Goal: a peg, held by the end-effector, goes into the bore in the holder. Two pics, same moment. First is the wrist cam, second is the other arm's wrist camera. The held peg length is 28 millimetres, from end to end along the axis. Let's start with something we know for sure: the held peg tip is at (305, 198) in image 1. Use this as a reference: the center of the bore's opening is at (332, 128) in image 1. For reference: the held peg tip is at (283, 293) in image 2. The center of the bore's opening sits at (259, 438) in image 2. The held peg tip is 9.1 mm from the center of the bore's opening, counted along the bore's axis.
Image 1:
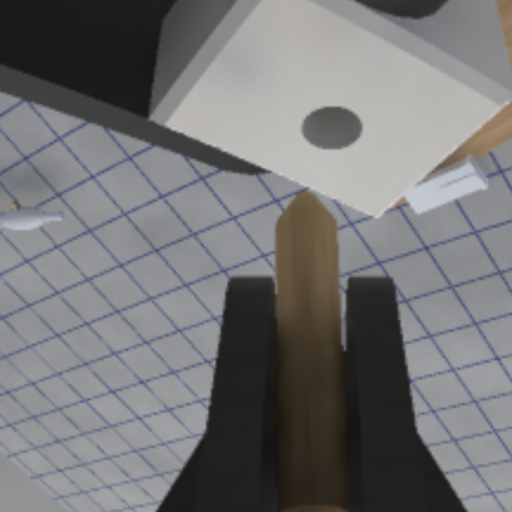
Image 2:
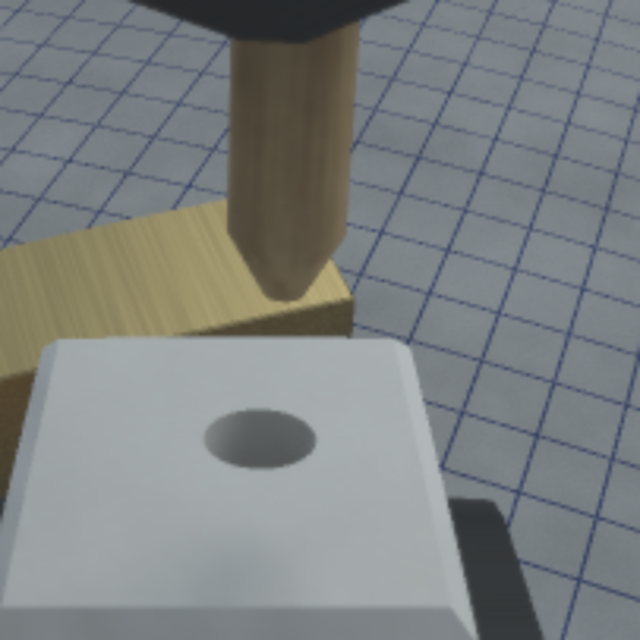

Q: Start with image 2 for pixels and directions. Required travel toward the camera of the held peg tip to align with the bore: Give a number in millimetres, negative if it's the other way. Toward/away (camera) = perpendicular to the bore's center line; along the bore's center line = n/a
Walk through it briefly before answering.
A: Image 2: tip at (283, 293), bore at (259, 438)
Image 1: tip at (305, 198), bore at (332, 128)
Let g be the gap along the axis, d the offset away from image 2's camera, and s the offset to the right in image 2
s ≈ 0.9 mm
In image 2 it looks 6.4 mm out along the axis: 0.85 g + 0.53 d = 6.4
In image 1 it looks -2.4 mm across the axis (right is positive): 0.78 d - 0.62 s = -2.4
Solving: g = 9.0 mm, d = -2.4 mm
=> -2.4
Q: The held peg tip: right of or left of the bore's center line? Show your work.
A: Tip at (283, 293), bore at (259, 438)
Gap along the axis ≈ 9.1 mm
Pushed straight in, it lands at (278, 464)
Its miss has a component of 19.4 px right
Scale that way ≈ 20.82 px/mm
Offset = 19.4 / 20.82 = 0.9 mm
=> right
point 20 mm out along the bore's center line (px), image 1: (338, 308)
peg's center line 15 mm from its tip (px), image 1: (309, 350)
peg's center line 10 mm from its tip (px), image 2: (293, 74)
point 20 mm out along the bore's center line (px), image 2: (266, 39)
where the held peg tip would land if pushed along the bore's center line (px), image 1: (304, 123)
